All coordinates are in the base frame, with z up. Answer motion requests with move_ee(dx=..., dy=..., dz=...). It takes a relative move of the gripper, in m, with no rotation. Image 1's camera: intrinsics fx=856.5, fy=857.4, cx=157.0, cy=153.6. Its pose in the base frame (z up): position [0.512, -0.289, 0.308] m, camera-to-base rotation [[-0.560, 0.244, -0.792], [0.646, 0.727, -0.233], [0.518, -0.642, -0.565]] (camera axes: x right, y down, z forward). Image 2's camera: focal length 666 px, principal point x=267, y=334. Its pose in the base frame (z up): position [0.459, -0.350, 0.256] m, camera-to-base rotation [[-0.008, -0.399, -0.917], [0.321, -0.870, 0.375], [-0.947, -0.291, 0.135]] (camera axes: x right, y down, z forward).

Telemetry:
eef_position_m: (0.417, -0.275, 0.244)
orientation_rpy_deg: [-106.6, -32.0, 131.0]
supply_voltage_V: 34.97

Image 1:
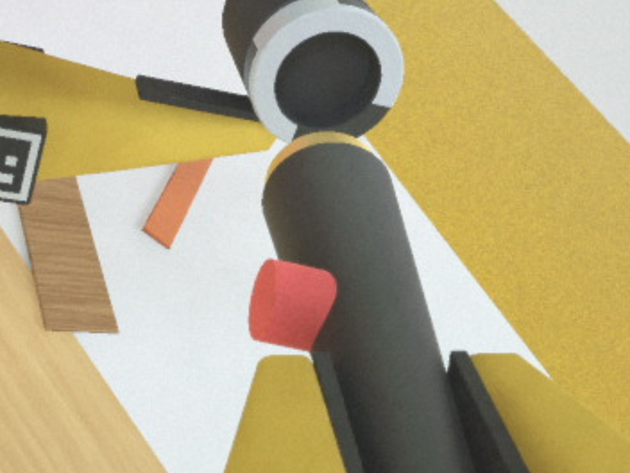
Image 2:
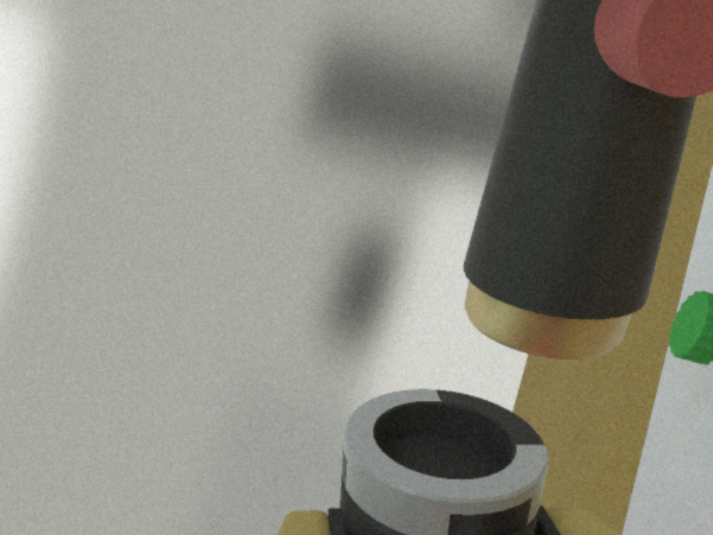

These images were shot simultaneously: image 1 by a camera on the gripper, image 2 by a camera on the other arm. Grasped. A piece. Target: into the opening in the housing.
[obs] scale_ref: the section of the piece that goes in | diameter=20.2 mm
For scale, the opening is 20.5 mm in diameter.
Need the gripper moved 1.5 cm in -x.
move_ee(dx=-0.015, dy=0.000, dz=0.000)
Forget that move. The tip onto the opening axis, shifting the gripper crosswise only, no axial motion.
move_ee(dx=-0.002, dy=-0.001, dz=0.010)
